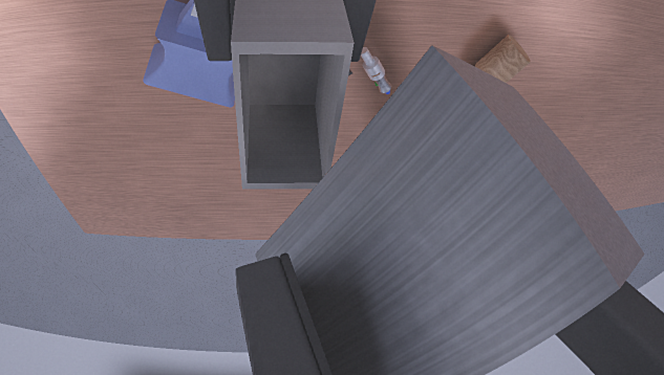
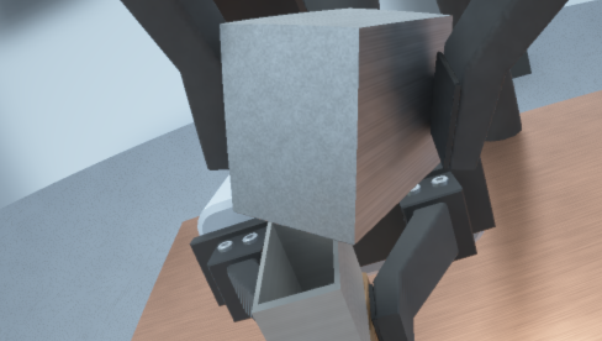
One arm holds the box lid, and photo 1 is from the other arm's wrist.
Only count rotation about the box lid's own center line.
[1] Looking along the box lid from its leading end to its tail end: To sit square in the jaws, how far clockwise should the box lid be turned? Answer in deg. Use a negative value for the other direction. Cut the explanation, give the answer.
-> 30.3
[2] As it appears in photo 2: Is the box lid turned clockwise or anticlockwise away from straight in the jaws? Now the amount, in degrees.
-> Clockwise, 30.3°
